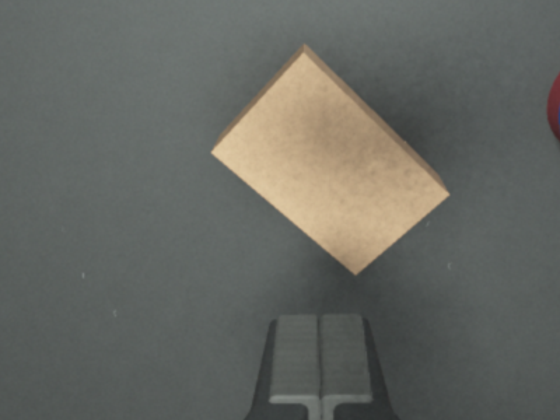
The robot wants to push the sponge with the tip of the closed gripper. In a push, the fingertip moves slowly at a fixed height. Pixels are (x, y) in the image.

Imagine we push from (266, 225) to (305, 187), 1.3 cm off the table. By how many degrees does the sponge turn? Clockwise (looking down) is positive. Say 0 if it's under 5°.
0
